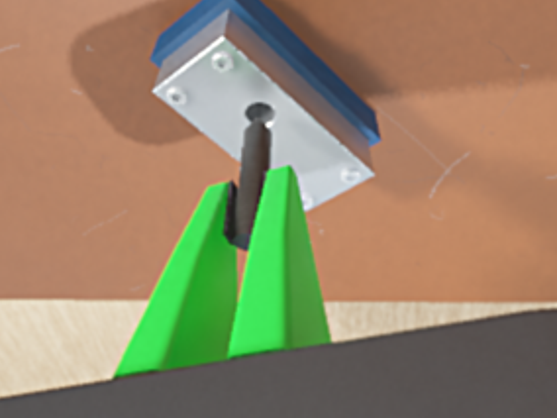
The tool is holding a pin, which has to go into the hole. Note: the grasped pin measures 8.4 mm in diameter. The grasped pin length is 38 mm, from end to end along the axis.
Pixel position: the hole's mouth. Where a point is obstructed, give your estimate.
(259, 114)
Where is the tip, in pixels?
(258, 120)
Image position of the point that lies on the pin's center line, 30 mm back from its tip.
(252, 213)
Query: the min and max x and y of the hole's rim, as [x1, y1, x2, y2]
[244, 103, 275, 126]
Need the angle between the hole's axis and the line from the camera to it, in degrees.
41°
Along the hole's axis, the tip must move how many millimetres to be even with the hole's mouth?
7 mm
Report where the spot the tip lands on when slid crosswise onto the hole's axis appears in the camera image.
(258, 130)
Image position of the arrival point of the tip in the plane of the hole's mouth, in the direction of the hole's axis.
(259, 105)
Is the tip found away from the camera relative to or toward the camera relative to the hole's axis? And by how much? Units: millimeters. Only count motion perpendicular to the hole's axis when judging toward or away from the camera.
toward, 4 mm
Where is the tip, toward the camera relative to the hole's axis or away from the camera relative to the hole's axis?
toward
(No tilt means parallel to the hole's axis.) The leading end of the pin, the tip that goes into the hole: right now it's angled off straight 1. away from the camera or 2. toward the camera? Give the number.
2
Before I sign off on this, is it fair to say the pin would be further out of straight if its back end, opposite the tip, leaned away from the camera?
Yes
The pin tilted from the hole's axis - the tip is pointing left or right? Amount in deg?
0°
